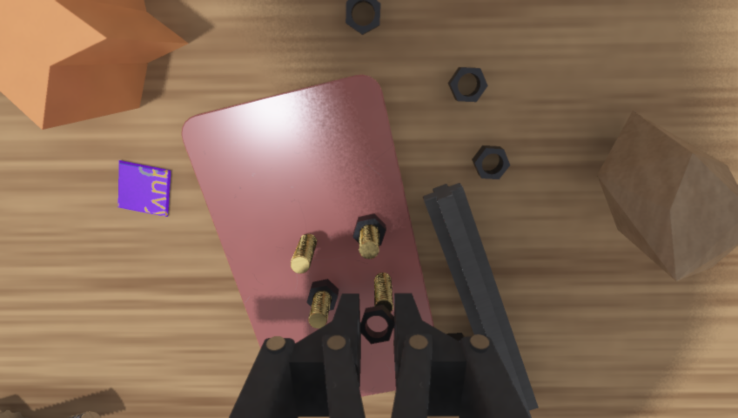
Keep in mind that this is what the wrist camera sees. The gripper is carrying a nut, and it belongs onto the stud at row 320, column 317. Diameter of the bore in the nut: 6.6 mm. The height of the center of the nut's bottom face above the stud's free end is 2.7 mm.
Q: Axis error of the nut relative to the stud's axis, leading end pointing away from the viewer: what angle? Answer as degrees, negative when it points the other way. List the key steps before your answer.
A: Leading end at (377, 321)
10 mm back along its center line: (375, 332)
If it were straight, that would be at (378, 341)
The difference has a component of 7.3 px toward the viewer
At about 3.02 px/mm, that's 7.3 / 3.02 = 2.4 mm
Its rear end leans asin(2.4 / 10) = 14° that way, so its leading end points away from the viewer
=> 14

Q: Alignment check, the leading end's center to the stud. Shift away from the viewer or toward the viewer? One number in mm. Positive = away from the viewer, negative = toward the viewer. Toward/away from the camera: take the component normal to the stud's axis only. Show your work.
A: Leading end at (377, 321), stud at (317, 320)
Gap along the axis ≈ 2.7 mm
Pushed straight on, it lands at (377, 316)
Its miss has a component of 10.3 px toward the viewer
Scale that way ≈ 2.78 px/mm
Offset = 10.3 / 2.78 = 3.7 mm
=> 3.7

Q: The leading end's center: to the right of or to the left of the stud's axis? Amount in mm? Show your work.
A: Leading end at (377, 321), stud at (317, 320)
Gap along the axis ≈ 2.7 mm
Pushed straight on, it lands at (377, 316)
Its miss has a component of 59.4 px to the right
Scale that way ≈ 3.22 px/mm
Offset = 59.4 / 3.22 = 18.4 mm
=> Right, 18.4 mm
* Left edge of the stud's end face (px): (308, 320)
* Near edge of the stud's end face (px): (318, 312)
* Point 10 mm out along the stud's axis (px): (313, 340)
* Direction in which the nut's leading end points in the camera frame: [0.09, -0.08, 0.99]
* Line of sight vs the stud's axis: 34°
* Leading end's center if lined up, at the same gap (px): (316, 325)
